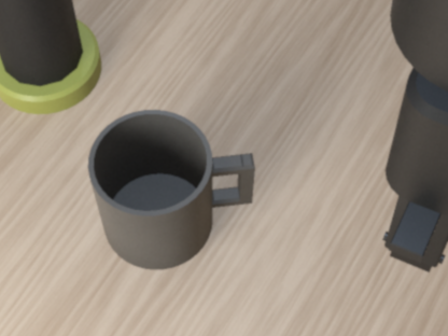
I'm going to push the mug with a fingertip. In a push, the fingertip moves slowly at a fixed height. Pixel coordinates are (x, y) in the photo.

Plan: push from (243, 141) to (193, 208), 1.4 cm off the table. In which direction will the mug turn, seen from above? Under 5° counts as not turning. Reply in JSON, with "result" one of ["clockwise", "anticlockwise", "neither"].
{"result": "clockwise"}
